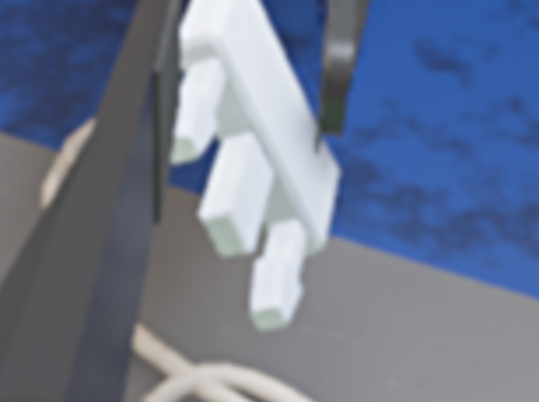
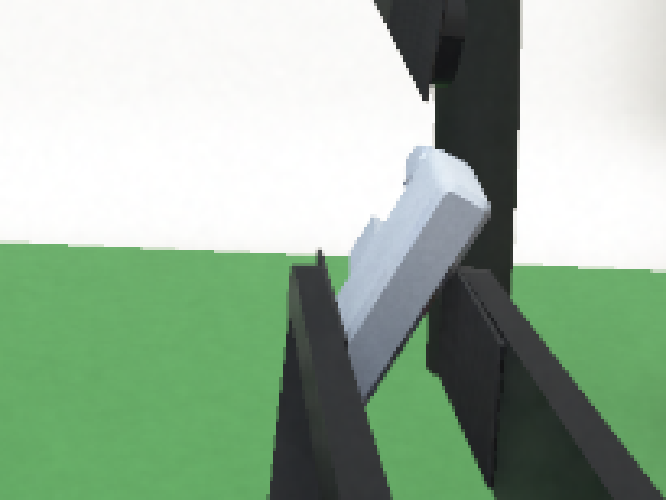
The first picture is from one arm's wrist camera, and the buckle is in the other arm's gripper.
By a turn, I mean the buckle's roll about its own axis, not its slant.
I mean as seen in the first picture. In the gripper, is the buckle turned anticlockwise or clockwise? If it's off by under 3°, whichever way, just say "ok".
anticlockwise
